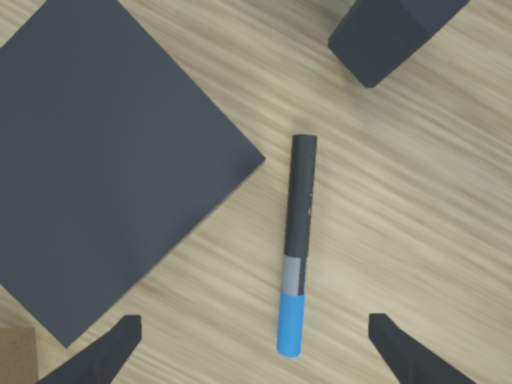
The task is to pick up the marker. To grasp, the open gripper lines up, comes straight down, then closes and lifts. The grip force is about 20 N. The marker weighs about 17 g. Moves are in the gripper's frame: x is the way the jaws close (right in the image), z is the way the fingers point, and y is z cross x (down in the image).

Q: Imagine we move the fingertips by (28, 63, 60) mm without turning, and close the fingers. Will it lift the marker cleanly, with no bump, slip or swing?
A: No.
